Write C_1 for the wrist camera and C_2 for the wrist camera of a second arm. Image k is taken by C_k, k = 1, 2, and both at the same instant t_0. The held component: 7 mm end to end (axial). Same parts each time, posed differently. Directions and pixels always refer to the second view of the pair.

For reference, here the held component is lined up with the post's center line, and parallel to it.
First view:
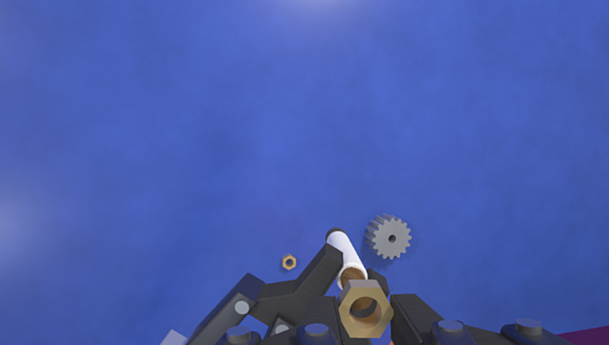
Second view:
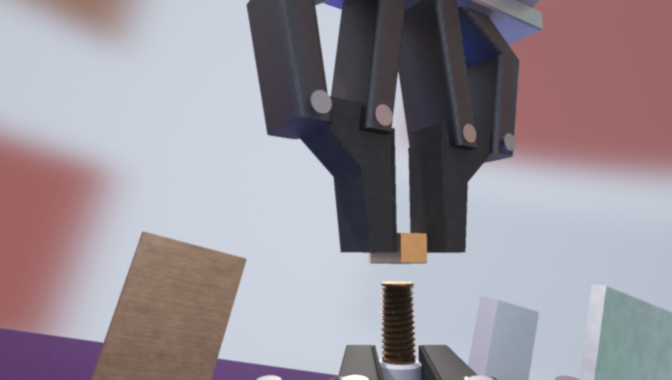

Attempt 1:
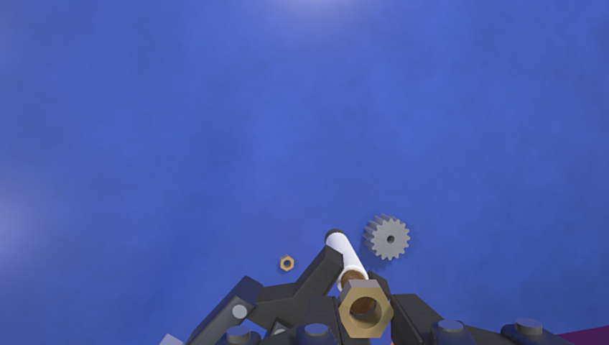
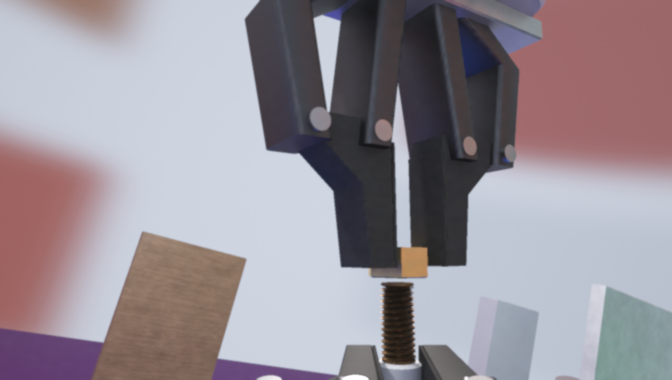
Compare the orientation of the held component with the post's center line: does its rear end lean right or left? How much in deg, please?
0°
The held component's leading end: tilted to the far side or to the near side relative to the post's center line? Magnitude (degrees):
0°
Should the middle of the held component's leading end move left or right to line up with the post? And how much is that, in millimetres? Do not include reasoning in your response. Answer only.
0.0 mm
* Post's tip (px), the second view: (397, 282)
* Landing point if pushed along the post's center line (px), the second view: (397, 282)

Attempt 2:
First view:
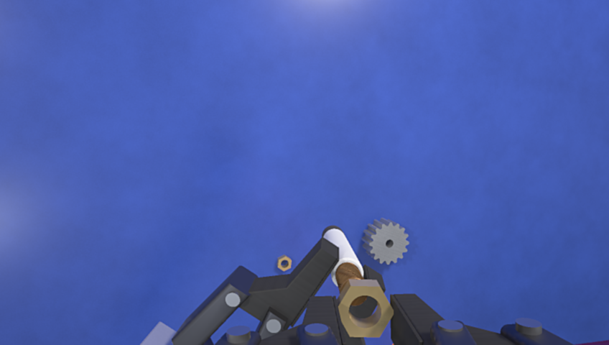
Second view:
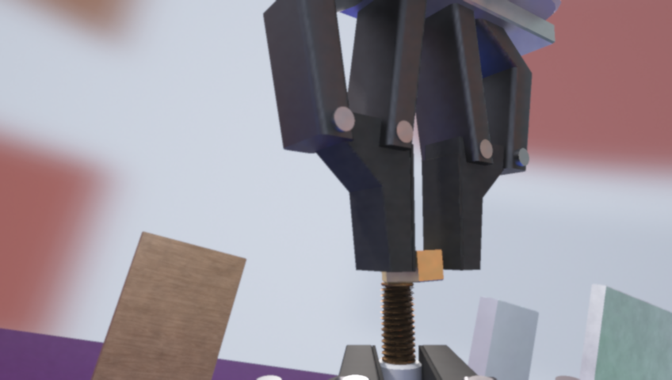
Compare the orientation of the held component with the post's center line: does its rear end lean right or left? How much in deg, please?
3° left
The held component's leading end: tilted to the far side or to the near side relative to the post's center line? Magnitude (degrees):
0°
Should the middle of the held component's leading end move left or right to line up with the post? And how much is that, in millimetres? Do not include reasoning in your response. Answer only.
3.4 mm left
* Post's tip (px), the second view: (397, 282)
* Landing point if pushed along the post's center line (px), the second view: (412, 283)

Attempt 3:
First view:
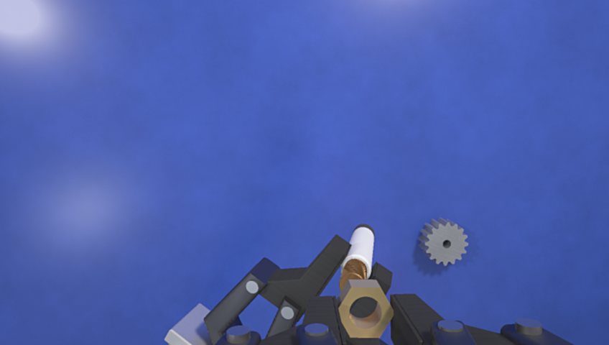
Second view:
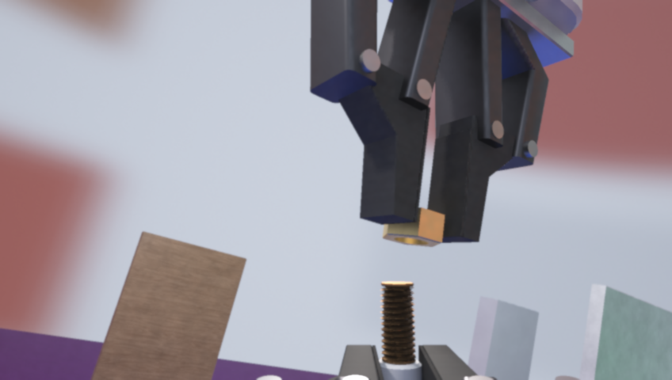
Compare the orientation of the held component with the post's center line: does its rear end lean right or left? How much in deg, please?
8° right
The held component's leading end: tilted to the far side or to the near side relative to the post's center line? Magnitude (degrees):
7° to the near side
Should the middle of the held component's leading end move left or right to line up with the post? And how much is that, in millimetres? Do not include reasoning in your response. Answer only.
3.4 mm left
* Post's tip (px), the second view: (397, 282)
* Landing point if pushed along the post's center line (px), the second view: (412, 282)
